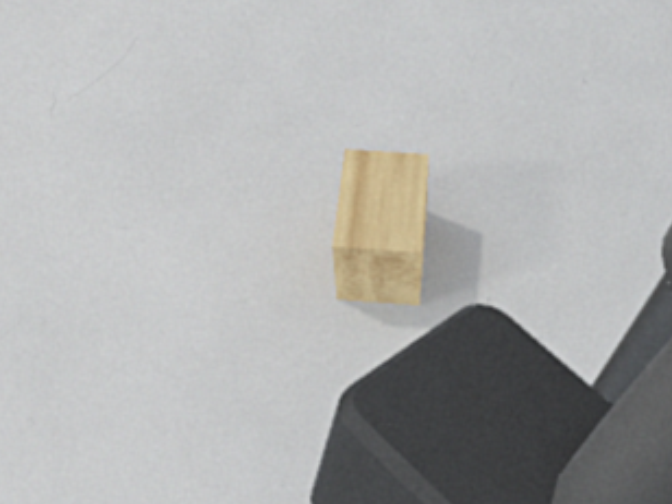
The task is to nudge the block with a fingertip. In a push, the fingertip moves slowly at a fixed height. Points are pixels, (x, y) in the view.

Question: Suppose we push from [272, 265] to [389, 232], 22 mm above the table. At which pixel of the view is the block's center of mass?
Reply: [382, 227]

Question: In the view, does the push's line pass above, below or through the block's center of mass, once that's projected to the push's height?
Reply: Below it

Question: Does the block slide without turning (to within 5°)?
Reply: No.
